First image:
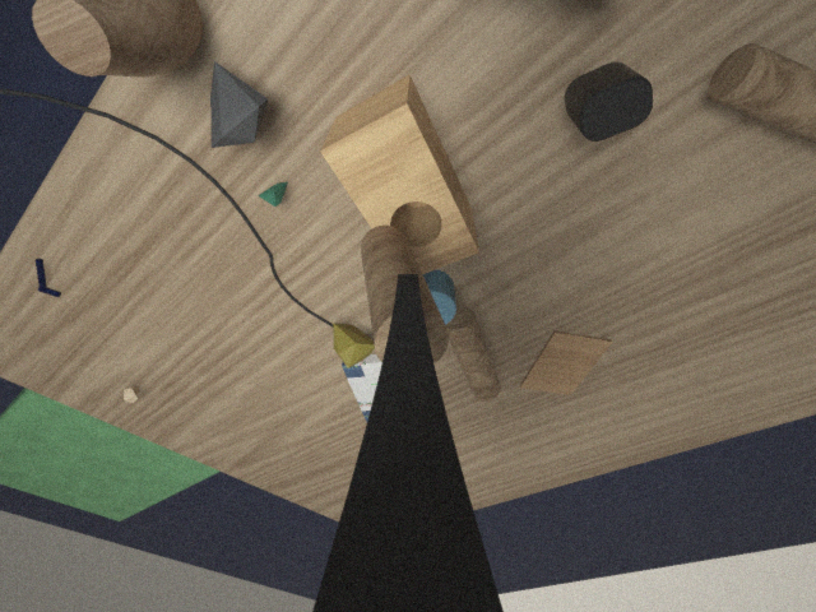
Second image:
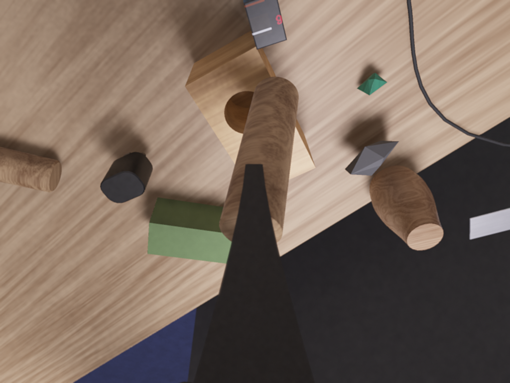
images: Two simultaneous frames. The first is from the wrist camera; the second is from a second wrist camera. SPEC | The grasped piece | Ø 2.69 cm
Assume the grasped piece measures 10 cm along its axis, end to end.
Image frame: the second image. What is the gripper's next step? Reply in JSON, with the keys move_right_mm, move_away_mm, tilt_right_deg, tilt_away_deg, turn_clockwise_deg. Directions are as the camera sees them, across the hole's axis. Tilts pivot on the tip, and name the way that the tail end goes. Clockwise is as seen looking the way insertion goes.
{"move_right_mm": -19.3, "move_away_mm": 10.1, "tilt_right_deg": 12, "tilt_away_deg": -13, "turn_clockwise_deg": 0}
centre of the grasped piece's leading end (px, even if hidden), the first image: (384, 247)
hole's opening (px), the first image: (416, 225)
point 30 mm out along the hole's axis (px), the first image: (415, 257)
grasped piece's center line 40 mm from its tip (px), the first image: (392, 276)
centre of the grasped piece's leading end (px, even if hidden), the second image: (276, 95)
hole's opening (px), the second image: (246, 113)
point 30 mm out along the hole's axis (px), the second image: (247, 134)
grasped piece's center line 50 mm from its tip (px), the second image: (265, 151)
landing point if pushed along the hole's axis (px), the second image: (275, 93)
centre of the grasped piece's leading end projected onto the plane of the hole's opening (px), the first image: (384, 243)

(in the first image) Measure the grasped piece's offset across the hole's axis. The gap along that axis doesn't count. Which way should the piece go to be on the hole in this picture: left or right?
right

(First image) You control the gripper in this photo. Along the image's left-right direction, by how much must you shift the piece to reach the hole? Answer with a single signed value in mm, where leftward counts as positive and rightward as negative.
-16.7 mm
